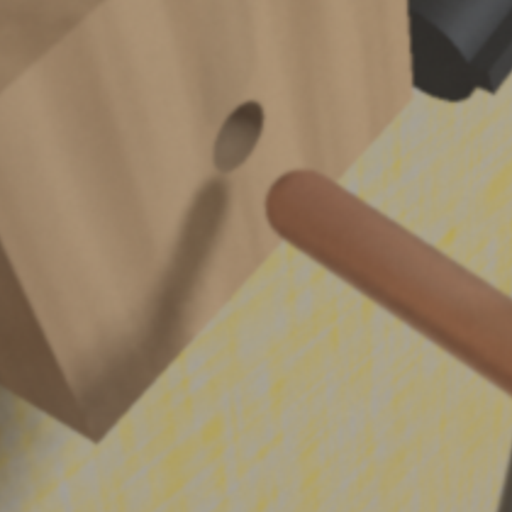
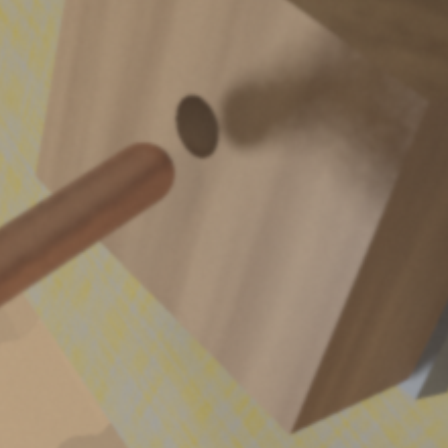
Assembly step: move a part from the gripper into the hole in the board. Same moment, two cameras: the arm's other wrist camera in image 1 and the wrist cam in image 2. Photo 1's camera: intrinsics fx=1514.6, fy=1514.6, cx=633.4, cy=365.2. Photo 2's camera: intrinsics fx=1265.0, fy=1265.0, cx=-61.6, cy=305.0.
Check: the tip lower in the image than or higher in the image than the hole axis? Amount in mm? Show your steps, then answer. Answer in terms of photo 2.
Tip at (164,159), hole at (196,126)
Gap along the axis ≈ 7.4 mm
Pushed straight in, it lands at (213,144)
Its miss has a component of 21.6 px toward the bottom of the picture
Scale that way ≈ 8.4 px/mm
Offset = 21.6 / 8.4 = 2.6 mm
=> 2.6 mm lower

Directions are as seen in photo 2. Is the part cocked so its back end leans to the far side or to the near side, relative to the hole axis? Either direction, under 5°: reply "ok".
ok

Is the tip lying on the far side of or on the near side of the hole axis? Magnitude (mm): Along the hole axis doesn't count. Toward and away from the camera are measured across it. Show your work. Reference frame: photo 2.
Photo 2: tip at (164,159), hole at (196,126)
Photo 1: tip at (278,190), hole at (238,136)
Let g be the gap along the axis, d the offset away from photo 2's camera, and s the offset downward in photo 2
s ≈ 2.6 mm
In photo 2 it looks 4.6 mm out along the axis: 0.79 g + 0.61 d - 0.01 s = 4.6
In photo 1 it looks 2.7 mm across the axis (down is positive): -0.96 d + 0.27 s = 2.7
Solving: g = 7.5 mm, d = -2.1 mm
=> 2.1 mm to the near side

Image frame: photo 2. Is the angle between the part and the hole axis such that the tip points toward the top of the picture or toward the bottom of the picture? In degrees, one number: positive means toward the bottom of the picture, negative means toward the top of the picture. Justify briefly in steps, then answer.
Tip at (164,159)
20 mm back along its center line: (37,242)
If it were straight, that would be at (21,206)
The difference has a component of 39.2 px toward the bottom of the picture
At about 9.12 px/mm, that's 39.2 / 9.12 = 4.3 mm
Its back end leans asin(4.3 / 20) = 12° that way, so its tip points toward the top of the picture
=> -12
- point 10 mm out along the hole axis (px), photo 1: (321,181)
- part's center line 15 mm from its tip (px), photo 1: (387,263)
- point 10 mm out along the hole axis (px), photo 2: (130,147)
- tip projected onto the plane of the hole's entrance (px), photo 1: (217,156)
